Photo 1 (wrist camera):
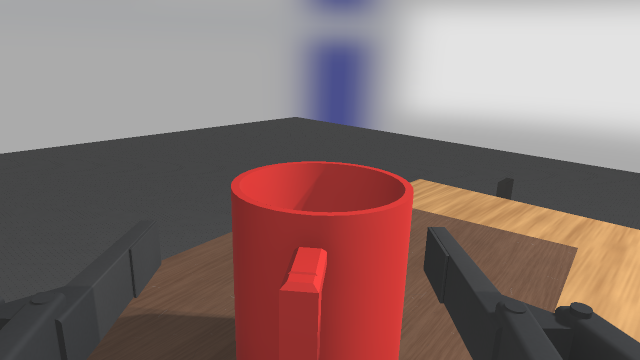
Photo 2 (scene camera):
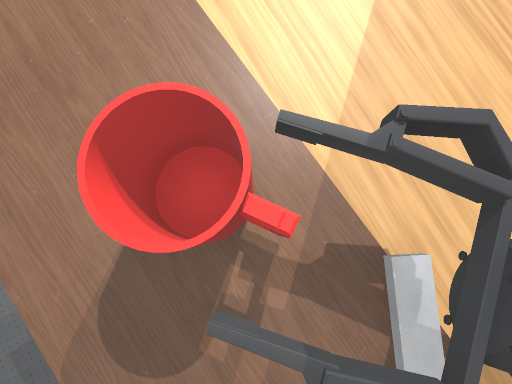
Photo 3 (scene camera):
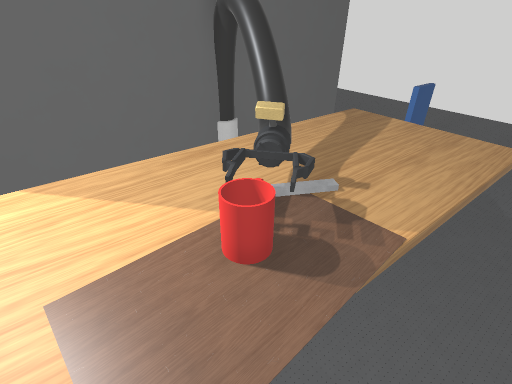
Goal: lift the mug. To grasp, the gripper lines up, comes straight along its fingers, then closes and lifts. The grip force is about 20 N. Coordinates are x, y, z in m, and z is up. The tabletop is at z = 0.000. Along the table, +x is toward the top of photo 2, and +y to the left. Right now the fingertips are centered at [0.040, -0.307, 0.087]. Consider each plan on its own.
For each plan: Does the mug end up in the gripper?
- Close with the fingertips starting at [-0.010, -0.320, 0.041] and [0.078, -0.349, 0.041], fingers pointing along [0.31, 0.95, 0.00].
No.
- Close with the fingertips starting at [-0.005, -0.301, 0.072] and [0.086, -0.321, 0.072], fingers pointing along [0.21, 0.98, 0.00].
Yes.
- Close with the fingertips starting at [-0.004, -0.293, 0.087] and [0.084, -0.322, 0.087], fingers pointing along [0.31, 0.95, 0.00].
Yes.
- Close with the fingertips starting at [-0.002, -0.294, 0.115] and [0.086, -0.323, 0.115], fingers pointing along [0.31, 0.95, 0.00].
No.
